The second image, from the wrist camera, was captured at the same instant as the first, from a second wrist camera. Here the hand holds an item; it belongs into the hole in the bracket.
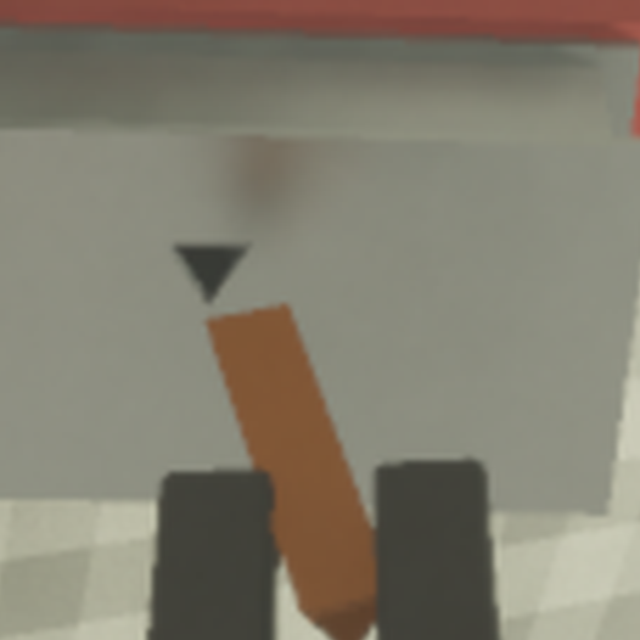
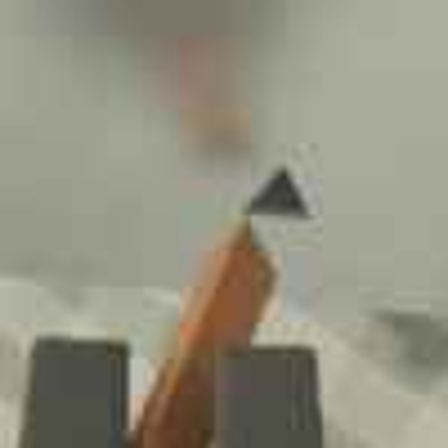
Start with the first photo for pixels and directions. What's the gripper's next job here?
Tilt the item's tail end 14 deg left, pivoting on its tip. Roll it 5 deg clockwise, as seen from its tail end. Move the item 0.38 cm left. Then slide it straight in.
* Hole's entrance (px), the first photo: (207, 265)
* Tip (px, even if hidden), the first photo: (247, 328)
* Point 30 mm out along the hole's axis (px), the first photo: (187, 482)
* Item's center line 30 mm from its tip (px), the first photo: (329, 564)
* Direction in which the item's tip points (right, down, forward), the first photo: [-0.23, -0.67, 0.70]
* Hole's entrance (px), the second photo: (278, 199)
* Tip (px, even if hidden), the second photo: (244, 248)
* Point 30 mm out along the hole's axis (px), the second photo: (291, 386)
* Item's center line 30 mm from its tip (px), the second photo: (168, 431)
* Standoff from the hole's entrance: 0.93 cm
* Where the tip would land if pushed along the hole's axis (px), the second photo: (242, 196)
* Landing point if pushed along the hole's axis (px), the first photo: (251, 266)
